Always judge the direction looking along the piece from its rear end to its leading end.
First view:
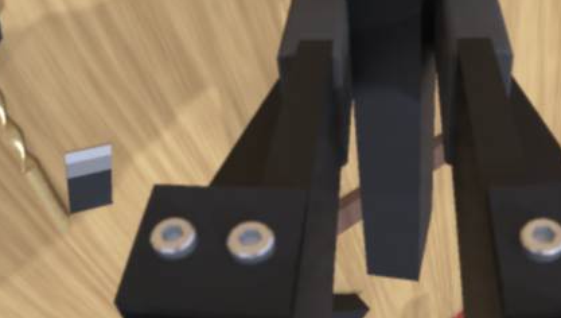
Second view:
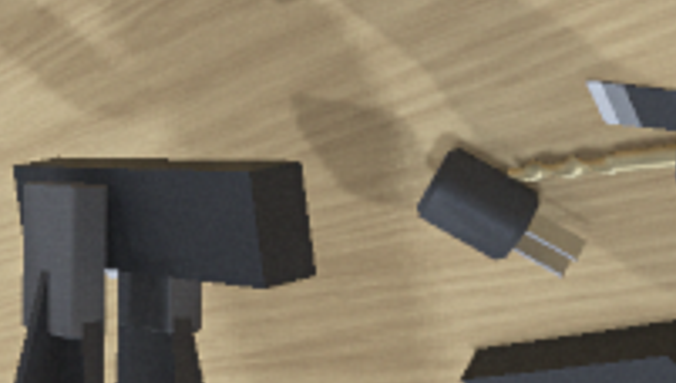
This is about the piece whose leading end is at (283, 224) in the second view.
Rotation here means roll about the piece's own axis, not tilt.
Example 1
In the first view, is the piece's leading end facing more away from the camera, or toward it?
away

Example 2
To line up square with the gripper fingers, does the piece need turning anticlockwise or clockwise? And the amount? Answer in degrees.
anticlockwise, 10.5 deg
